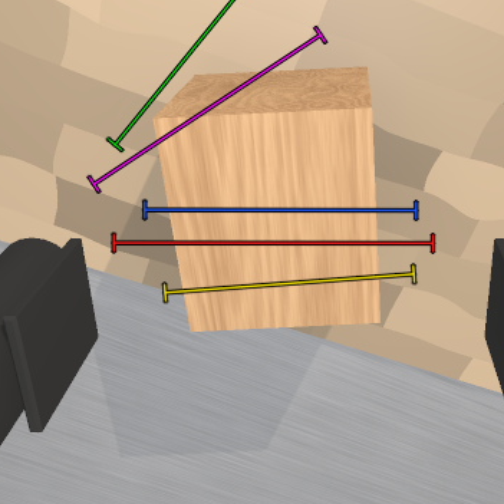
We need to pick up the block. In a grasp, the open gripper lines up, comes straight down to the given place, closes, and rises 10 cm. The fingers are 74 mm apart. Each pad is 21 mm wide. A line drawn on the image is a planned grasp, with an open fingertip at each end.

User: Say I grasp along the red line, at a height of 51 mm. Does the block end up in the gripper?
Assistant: No
